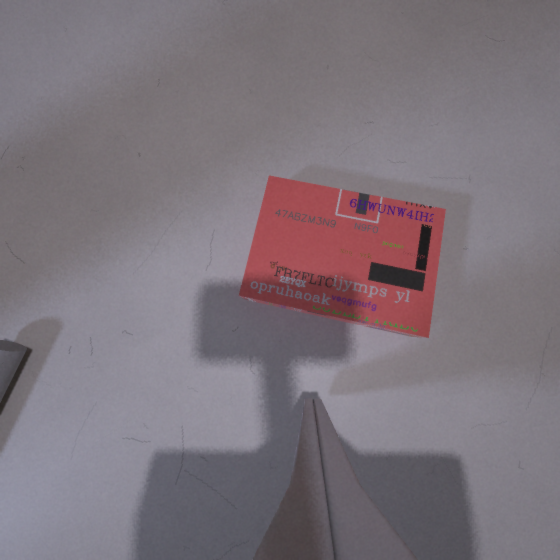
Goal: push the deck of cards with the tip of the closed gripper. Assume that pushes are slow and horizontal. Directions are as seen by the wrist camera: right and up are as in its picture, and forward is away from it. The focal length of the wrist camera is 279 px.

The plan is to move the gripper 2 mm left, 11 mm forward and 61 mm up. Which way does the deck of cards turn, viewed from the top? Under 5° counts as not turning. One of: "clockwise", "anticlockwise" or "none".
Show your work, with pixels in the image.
The push goes from (312, 405) to (306, 266).
In the image, it goes mostly up.
The center of mass is at (340, 256).
The push's line passes left of the center of mass.
Pushing up, left of the center of mass, turns it clockwise.
Answer: clockwise
